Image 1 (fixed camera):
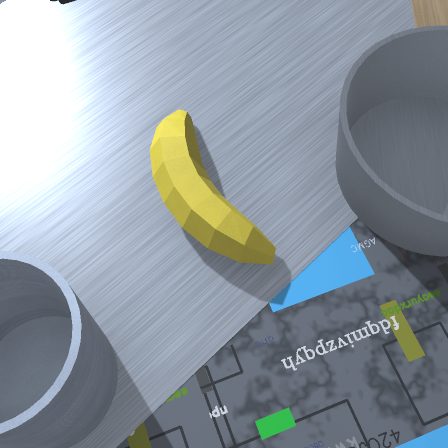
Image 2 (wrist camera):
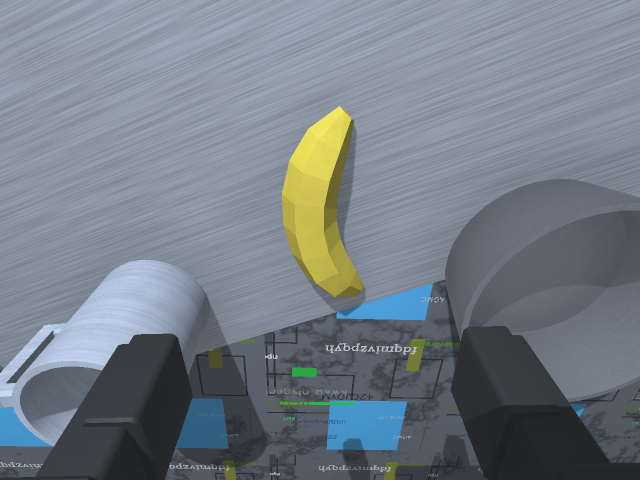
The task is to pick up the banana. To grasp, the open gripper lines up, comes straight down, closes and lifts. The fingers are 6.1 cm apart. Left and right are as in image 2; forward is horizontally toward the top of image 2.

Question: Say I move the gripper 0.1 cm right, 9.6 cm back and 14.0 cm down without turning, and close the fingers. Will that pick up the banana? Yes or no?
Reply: No

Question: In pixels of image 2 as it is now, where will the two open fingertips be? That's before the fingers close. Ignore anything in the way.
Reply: [273, 308] and [364, 306]
